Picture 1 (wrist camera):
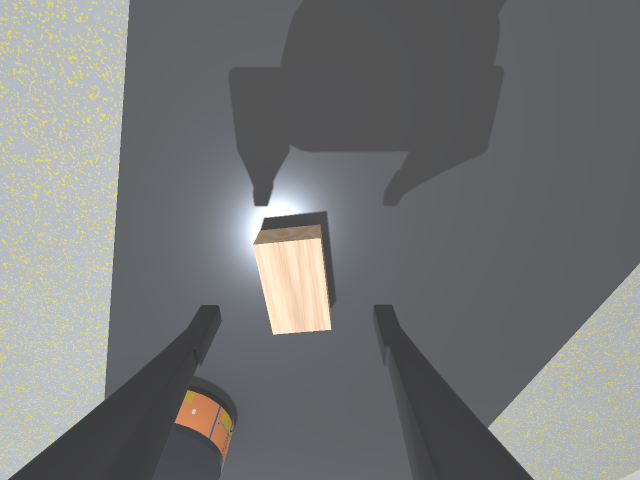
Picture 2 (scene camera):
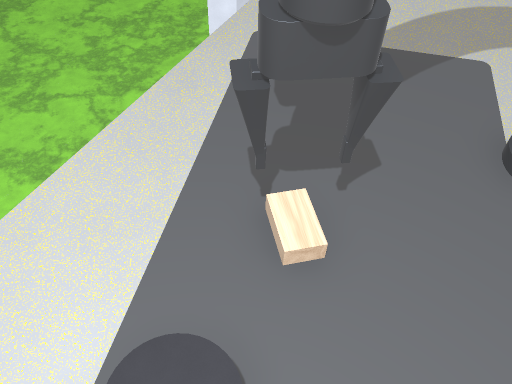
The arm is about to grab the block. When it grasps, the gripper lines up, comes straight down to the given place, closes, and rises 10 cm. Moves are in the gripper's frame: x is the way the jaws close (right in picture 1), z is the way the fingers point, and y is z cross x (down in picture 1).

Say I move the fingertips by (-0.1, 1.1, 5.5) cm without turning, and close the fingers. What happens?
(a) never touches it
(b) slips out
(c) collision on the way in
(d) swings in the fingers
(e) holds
e
